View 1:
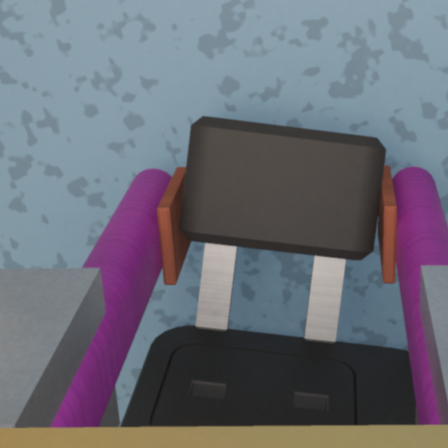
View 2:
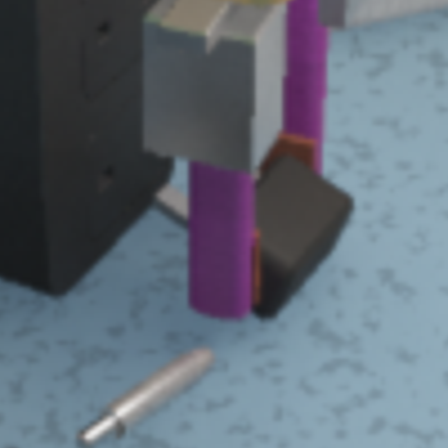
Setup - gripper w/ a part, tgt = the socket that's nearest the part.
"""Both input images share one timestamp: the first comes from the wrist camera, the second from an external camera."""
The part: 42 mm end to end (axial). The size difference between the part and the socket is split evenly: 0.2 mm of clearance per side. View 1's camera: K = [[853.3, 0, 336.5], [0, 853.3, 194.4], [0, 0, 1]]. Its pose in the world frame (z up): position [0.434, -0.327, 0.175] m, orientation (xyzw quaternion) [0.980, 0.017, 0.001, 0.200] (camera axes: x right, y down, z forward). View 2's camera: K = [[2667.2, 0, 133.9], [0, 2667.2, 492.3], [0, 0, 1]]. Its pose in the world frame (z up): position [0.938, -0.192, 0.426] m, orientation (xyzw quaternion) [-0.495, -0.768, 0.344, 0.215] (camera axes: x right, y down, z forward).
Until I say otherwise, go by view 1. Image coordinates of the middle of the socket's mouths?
[259, 395]
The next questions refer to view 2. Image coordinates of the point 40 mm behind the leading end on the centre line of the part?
[307, 258]
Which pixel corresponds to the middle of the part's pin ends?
[179, 172]
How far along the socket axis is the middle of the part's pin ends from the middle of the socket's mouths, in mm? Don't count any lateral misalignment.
15.3 mm
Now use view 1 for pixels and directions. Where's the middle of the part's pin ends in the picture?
[265, 334]
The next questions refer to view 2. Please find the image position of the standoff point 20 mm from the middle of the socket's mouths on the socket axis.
[195, 178]
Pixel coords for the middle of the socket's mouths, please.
[127, 156]
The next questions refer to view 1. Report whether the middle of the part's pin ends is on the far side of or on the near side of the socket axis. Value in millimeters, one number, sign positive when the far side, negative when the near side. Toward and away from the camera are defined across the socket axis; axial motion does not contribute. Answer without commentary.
-0.1
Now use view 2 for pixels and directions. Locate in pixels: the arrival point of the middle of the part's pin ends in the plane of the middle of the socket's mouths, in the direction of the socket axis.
[128, 155]
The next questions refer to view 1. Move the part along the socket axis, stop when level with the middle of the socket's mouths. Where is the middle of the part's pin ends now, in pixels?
[258, 395]
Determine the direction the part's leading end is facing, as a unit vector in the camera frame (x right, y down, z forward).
[-0.12, 0.99, 0.05]
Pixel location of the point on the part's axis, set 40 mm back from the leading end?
[289, 138]
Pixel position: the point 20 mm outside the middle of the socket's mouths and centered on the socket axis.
[268, 314]
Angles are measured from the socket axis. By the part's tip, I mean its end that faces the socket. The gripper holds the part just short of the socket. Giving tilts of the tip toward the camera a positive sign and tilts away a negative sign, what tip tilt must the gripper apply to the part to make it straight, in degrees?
-20°
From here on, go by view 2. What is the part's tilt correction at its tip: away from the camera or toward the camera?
The tip needs 13° away from the camera.
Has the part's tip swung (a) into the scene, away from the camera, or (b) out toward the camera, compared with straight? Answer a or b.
b
